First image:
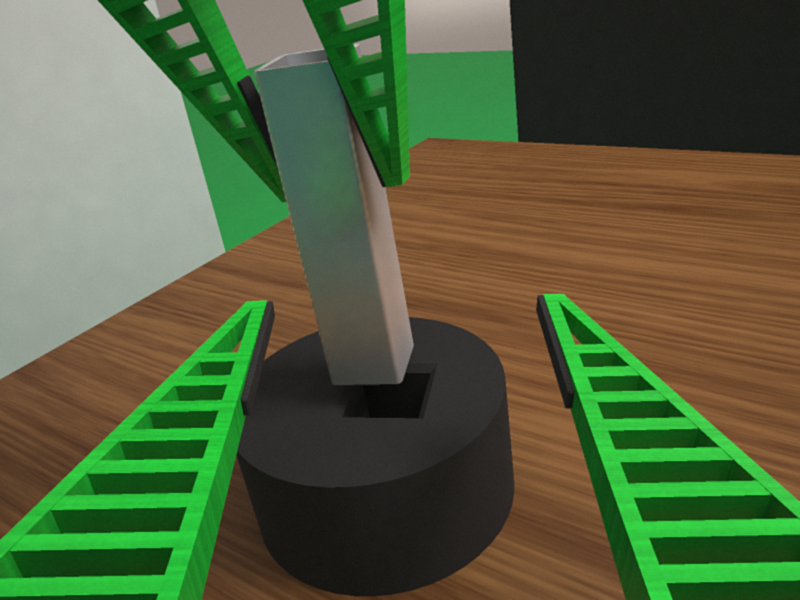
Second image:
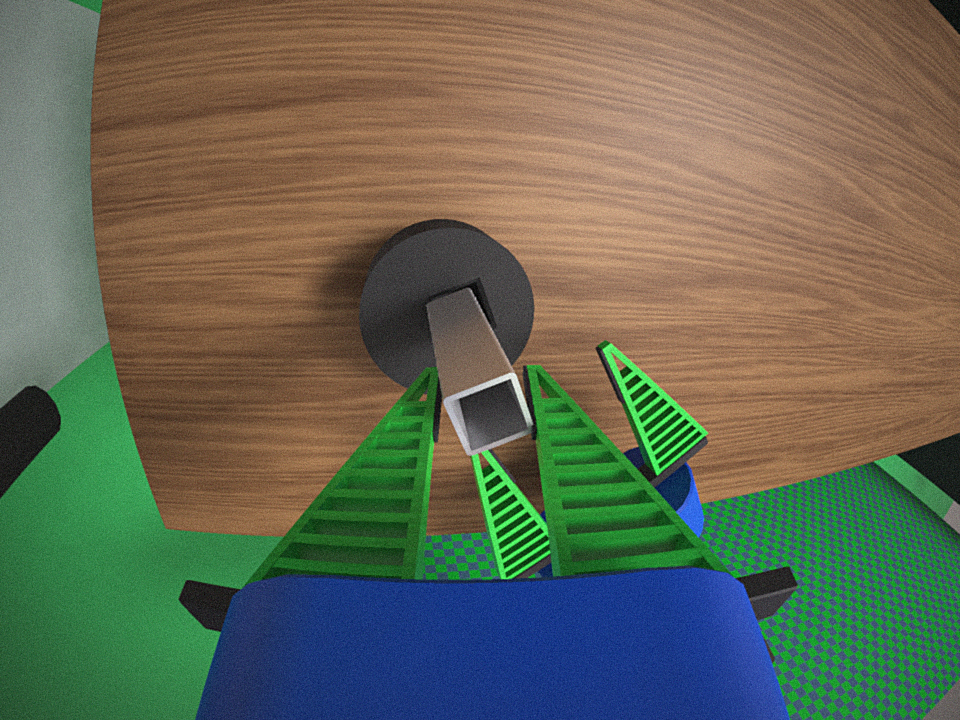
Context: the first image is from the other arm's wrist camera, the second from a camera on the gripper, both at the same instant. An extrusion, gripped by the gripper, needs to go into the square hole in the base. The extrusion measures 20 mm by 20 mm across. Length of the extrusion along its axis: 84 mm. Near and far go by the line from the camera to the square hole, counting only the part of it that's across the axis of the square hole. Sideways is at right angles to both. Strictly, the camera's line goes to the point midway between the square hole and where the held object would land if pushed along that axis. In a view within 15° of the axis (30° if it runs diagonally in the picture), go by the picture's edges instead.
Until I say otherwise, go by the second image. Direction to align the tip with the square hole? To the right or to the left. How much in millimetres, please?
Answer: 3.0 mm right
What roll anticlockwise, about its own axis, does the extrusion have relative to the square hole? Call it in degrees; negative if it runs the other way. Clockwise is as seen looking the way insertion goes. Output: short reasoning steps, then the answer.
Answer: Across its tip, its midline runs from (434, 324) to (477, 307)
Matched to the square hole, that would run from (434, 324) to (477, 307)
So it's rolled about 0°
Answer: 0
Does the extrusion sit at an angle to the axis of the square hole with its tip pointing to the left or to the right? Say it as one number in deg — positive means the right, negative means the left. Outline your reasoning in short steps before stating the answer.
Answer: Tip at (455, 316)
50 mm back along its center line: (472, 363)
If it were straight, that would be at (475, 362)
The difference has a component of 3.3 px to the left
At about 3.04 px/mm, that's 3.3 / 3.04 = 1.1 mm
Its back end leans asin(1.1 / 50) = 1° that way, so its tip points to the right
Answer: 1
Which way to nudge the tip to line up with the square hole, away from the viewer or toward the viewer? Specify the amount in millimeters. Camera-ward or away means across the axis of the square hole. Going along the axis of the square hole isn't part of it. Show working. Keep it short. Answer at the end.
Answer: The second image: tip at (455, 316), square hole at (462, 313)
The first image: tip at (373, 363), square hole at (386, 389)
Let g be the gap along the axis, d the offset away from the second image's camera, and s the offset to the right in the second image
s ≈ -3.0 mm
In the second image it looks -0.1 mm out along the axis: 0.33 g + 0.94 d + 0.02 s = -0.1
In the first image it looks 7.7 mm out along the axis: 0.82 g - 0.55 d - 0.15 s = 7.7
Solving: g = 7.1 mm, d = -2.5 mm
Answer: 2.5 mm away
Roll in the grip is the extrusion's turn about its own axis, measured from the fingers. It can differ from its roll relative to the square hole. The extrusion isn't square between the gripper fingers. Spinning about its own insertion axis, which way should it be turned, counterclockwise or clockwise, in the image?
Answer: clockwise
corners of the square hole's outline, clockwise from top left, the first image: (359, 367), (429, 367), (417, 413), (340, 412)
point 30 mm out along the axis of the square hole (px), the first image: (369, 296)
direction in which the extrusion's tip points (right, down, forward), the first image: [0.16, 0.88, 0.45]
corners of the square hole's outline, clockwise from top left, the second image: (431, 300), (476, 282), (492, 325), (448, 342)
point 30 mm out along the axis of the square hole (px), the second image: (473, 336)
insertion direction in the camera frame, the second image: [-0.18, -0.39, 0.90]
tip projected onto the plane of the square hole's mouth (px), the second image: (453, 311)
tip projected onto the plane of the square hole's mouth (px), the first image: (377, 384)
